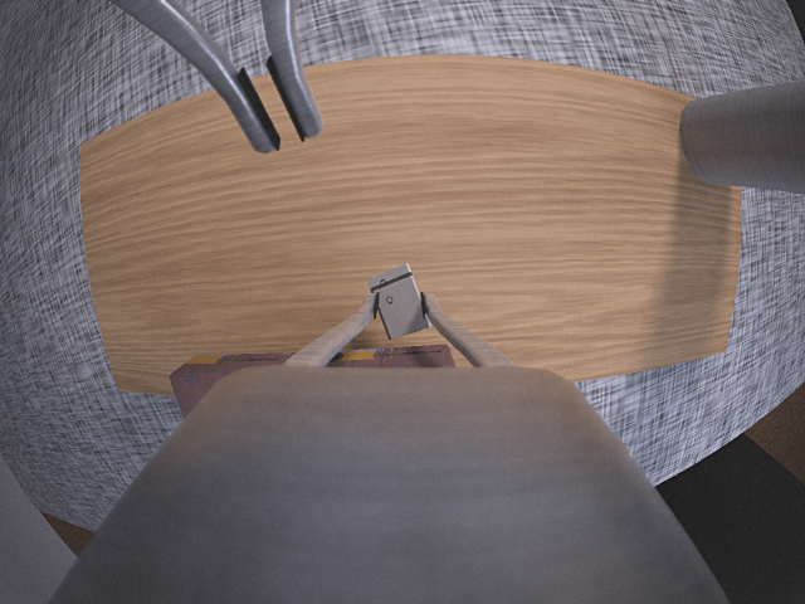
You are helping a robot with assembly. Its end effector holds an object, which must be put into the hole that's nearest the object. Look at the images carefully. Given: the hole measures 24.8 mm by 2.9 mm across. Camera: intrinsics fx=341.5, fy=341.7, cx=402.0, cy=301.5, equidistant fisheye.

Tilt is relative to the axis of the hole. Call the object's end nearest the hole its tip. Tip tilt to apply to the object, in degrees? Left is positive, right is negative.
+17°
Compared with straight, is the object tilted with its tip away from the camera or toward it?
It's tilted with its tip toward the camera.
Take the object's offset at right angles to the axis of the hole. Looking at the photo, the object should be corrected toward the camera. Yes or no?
Yes
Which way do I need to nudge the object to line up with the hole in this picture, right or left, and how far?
Right, 1.4 mm
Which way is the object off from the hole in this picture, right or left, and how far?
Left, 1.4 mm
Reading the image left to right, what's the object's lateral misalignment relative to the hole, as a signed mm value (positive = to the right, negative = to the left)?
-1.4 mm
